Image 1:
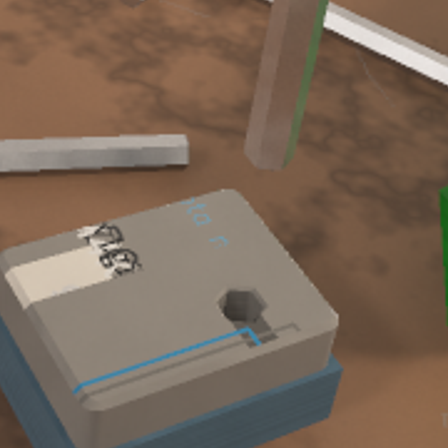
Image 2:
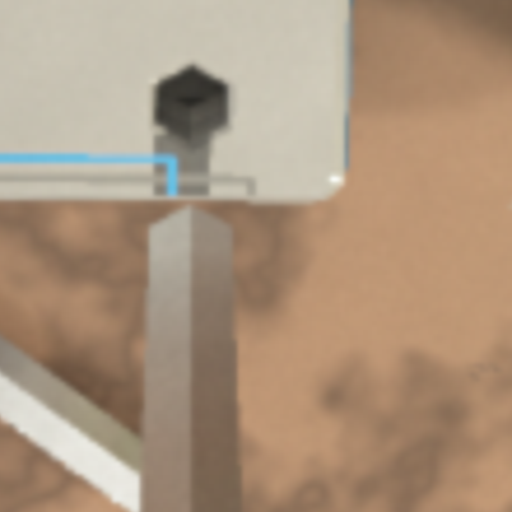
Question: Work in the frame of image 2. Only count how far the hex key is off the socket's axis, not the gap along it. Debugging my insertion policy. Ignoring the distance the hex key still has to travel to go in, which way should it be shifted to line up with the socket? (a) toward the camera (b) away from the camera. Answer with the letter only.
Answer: b

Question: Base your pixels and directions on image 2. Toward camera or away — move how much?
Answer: 0.9 mm away from the camera.

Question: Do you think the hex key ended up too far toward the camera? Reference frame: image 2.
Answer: Yes
